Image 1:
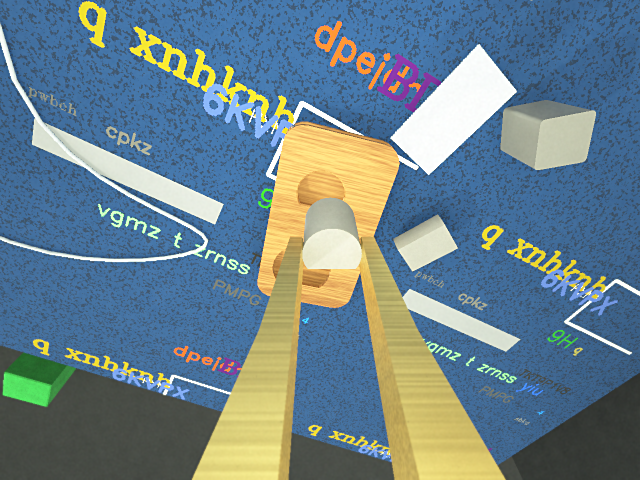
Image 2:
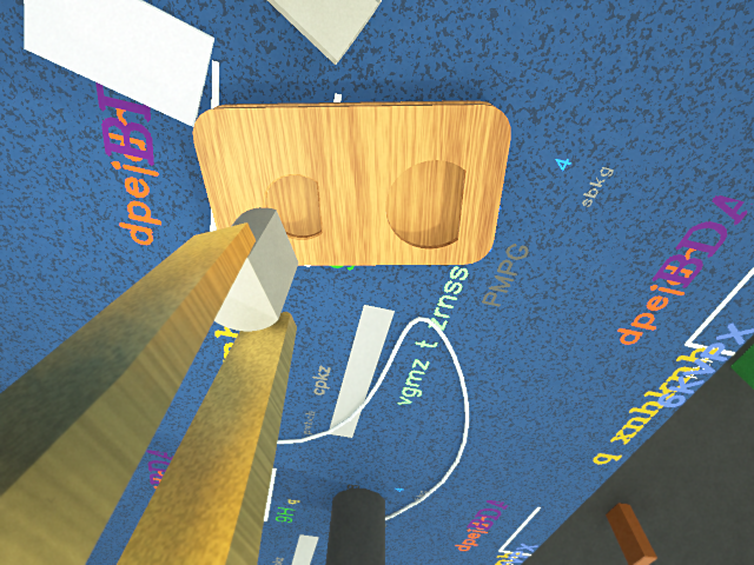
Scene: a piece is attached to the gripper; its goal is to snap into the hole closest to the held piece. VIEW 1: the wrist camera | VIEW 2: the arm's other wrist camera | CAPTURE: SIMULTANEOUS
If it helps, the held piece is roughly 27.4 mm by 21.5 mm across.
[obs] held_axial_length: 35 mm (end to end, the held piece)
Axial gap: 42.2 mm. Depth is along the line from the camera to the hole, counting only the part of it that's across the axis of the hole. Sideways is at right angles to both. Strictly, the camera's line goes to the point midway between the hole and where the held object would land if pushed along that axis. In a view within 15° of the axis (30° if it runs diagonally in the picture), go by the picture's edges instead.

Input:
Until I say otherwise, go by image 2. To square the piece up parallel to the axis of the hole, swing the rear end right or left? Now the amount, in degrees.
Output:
0°
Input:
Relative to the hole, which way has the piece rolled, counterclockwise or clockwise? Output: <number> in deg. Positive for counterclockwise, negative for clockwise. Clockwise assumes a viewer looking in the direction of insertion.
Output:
14
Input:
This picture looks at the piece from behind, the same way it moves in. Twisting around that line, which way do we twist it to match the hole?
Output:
Clockwise.
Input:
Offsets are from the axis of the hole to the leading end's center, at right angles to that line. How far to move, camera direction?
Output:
2.1 mm away from the camera.
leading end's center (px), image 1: [330, 220]
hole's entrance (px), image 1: [321, 194]
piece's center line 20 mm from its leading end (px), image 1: [331, 238]
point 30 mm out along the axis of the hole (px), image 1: [321, 214]
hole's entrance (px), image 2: [298, 208]
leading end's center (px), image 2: [268, 242]
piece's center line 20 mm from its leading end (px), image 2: [253, 269]
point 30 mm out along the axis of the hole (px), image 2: [284, 237]
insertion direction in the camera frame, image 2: [0.01, -0.54, 0.84]
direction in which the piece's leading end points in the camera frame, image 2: [0.01, -0.54, 0.84]
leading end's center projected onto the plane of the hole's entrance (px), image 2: [290, 200]
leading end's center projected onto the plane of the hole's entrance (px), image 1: [328, 191]
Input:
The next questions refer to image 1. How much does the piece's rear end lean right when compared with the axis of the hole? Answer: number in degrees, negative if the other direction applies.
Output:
0
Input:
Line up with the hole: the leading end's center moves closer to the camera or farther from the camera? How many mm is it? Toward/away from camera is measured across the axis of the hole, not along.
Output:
1.6 mm farther
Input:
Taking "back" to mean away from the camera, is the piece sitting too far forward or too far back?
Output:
too far forward
